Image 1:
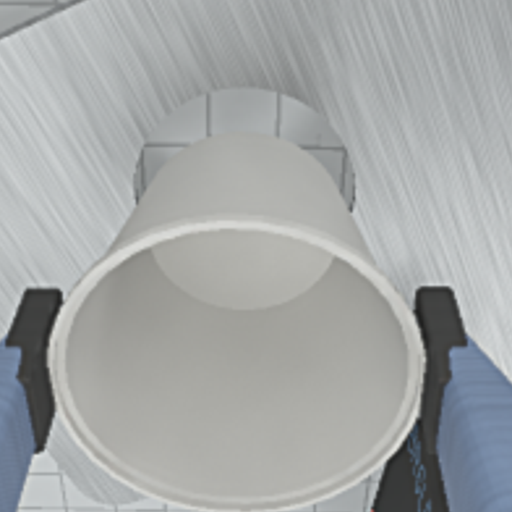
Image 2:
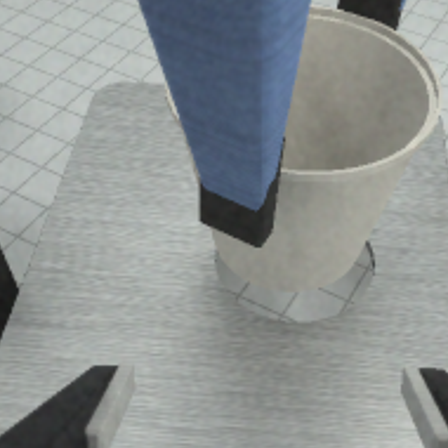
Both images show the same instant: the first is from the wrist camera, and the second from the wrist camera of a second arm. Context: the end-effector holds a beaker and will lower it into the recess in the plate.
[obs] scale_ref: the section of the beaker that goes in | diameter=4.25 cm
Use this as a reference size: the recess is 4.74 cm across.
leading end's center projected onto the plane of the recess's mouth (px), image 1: [244, 206]
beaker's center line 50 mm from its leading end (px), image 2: [303, 85]
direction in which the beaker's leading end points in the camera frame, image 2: [-0.04, 0.59, 0.81]
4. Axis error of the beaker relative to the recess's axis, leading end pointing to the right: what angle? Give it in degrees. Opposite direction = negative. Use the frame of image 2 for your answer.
-1
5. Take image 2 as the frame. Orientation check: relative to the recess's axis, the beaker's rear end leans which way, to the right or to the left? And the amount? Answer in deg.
right, 1°
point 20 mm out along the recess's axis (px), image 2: [299, 209]
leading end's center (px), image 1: [243, 227]
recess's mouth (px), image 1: [244, 194]
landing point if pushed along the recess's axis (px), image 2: [286, 253]
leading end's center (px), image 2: [287, 233]
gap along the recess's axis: 8.6 mm
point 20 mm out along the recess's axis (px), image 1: [242, 245]
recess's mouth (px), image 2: [294, 257]
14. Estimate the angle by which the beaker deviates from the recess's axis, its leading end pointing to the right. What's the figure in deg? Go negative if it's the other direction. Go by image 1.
0
